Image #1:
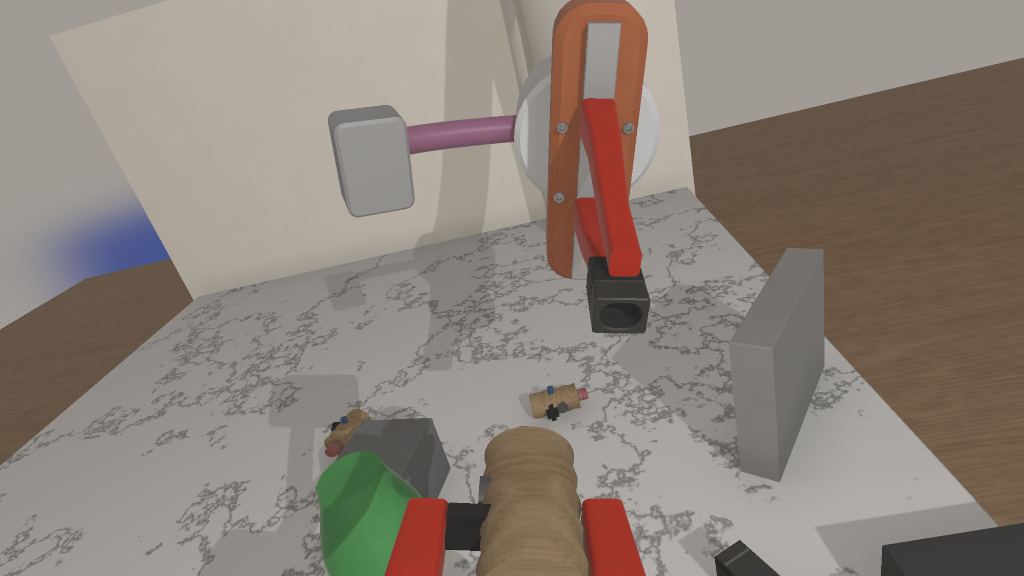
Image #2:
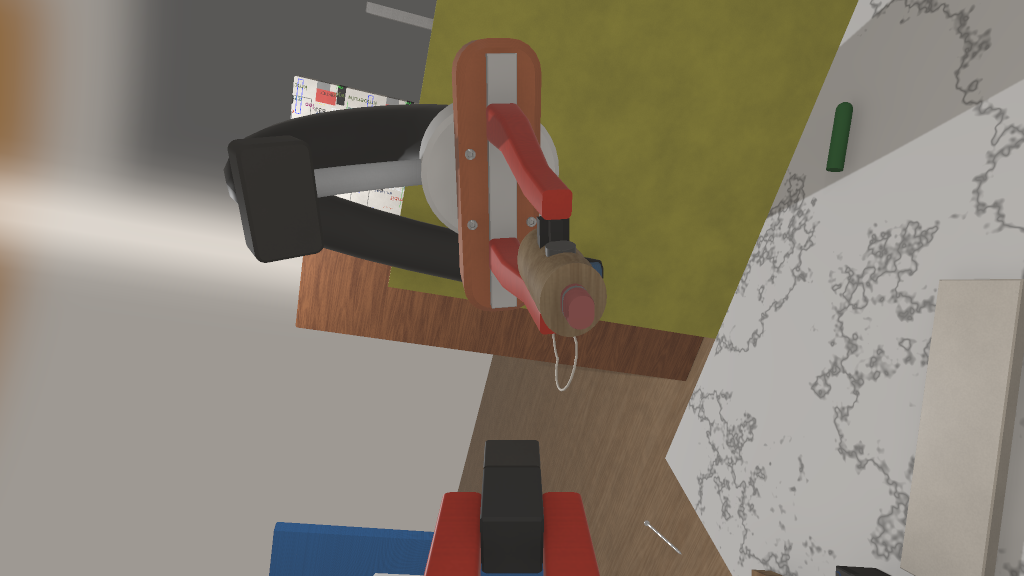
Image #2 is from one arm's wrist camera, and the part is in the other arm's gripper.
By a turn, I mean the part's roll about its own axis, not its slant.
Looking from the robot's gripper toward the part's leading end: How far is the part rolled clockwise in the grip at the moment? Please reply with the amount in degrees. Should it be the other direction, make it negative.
2.8
